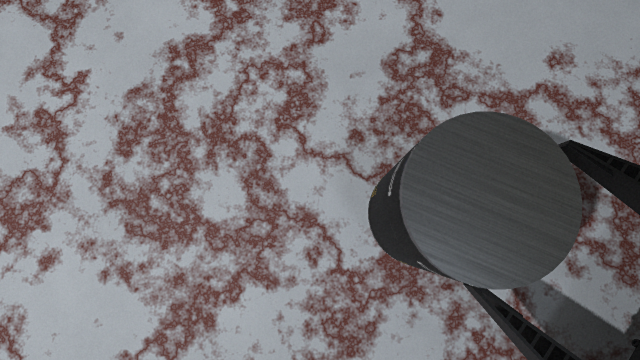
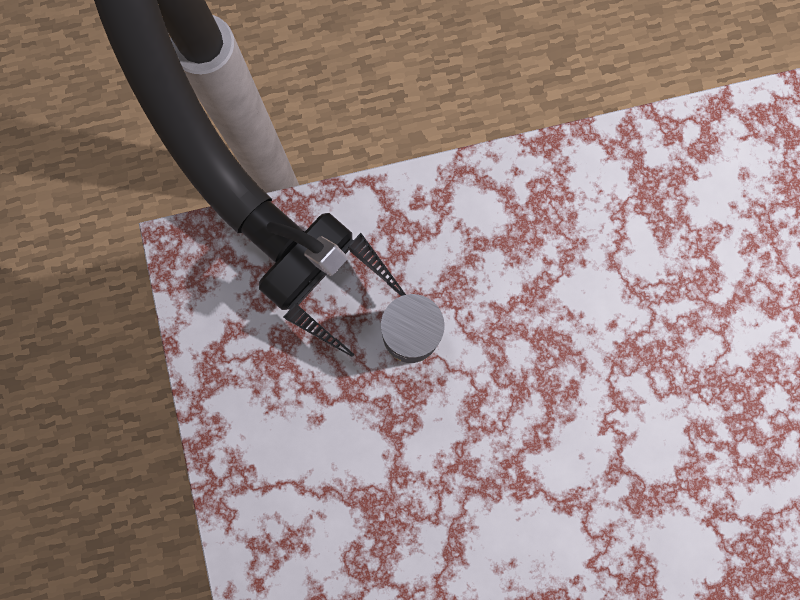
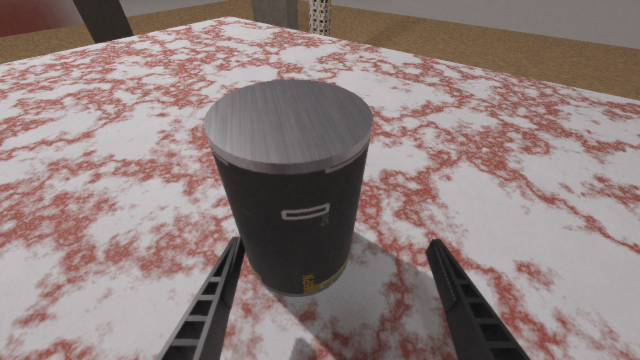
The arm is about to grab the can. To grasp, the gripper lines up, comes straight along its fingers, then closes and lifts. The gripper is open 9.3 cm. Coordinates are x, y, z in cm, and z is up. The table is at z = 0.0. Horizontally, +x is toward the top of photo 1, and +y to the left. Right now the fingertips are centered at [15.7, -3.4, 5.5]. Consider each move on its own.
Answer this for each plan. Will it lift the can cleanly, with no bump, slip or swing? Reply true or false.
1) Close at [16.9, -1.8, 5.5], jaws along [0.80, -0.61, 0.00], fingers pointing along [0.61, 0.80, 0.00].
false
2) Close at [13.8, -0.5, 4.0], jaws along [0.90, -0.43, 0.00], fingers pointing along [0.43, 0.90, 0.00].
false
